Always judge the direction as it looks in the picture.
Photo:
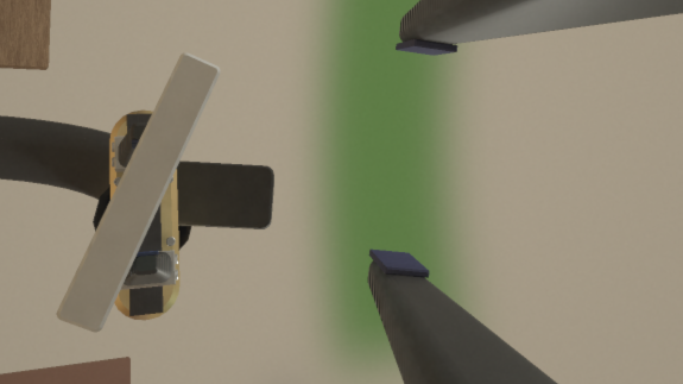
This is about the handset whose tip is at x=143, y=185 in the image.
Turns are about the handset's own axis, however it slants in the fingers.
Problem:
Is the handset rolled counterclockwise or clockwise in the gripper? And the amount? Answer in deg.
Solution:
clockwise, 26 deg
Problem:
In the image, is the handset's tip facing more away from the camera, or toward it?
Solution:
toward
